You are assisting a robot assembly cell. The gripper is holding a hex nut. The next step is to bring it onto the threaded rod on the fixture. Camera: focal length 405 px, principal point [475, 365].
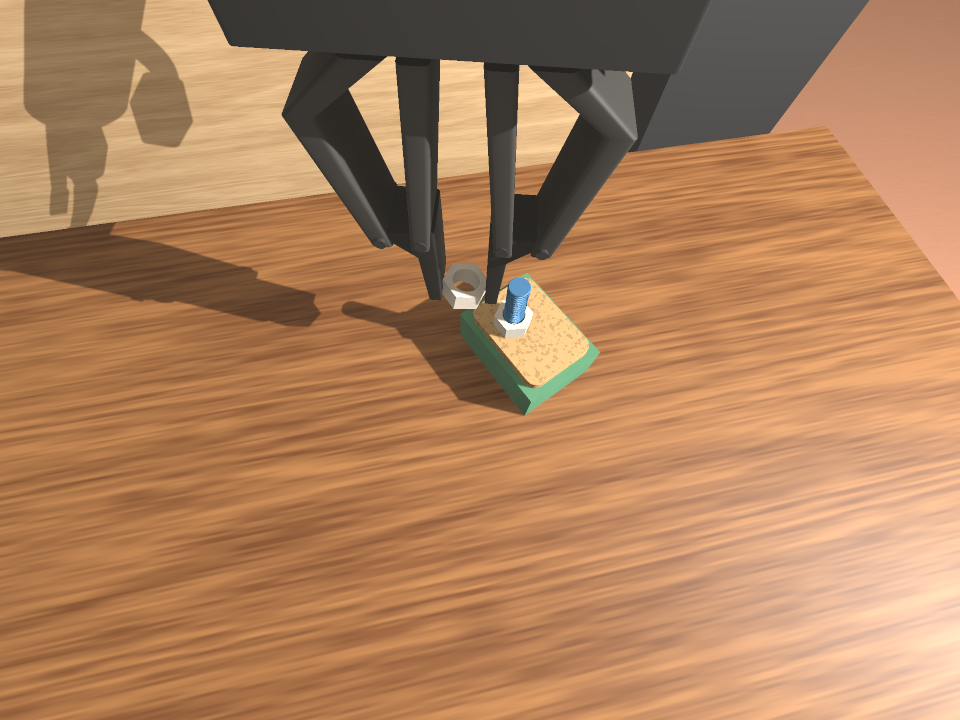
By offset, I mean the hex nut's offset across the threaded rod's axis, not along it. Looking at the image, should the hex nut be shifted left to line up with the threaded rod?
No
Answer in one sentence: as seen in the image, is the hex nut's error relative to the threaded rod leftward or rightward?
Its error is leftward.
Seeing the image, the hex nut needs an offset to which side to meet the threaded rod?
The right
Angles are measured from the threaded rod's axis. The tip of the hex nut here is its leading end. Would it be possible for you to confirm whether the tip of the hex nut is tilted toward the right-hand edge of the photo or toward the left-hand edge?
It is tilted toward the left-hand edge.
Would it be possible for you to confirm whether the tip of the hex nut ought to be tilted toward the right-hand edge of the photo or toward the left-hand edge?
It ought to be tilted toward the right-hand edge.
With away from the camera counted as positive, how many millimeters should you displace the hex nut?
8 mm
